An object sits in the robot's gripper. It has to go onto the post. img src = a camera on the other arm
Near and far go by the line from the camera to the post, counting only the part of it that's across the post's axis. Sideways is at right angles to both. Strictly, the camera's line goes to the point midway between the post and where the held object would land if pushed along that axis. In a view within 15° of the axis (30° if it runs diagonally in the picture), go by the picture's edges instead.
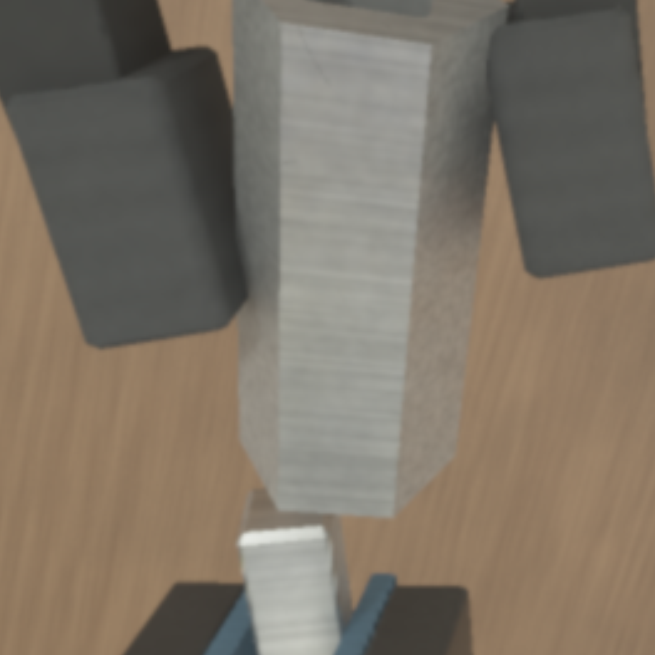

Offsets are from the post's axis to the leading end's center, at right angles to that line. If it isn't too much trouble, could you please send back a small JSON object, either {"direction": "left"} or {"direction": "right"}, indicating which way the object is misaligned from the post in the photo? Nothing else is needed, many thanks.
{"direction": "right"}
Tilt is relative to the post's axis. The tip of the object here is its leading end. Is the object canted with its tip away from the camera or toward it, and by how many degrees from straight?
Tip away from the camera, 10°
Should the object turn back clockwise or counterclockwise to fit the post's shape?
counterclockwise
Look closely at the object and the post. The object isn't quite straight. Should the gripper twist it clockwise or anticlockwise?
anticlockwise
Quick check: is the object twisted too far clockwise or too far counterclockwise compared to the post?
clockwise
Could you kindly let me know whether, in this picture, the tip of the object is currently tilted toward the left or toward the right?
The tip is tilted toward the left.
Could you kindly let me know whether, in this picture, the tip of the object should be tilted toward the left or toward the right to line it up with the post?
The tip should be tilted toward the right.
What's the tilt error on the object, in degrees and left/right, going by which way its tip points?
7° left
